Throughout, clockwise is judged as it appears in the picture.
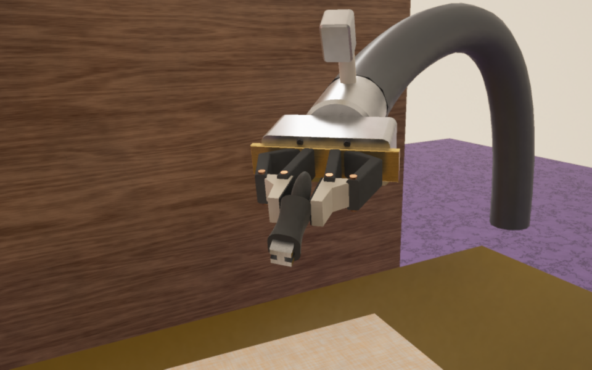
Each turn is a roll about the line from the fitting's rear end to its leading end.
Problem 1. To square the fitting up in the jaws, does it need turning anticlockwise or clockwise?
Anticlockwise
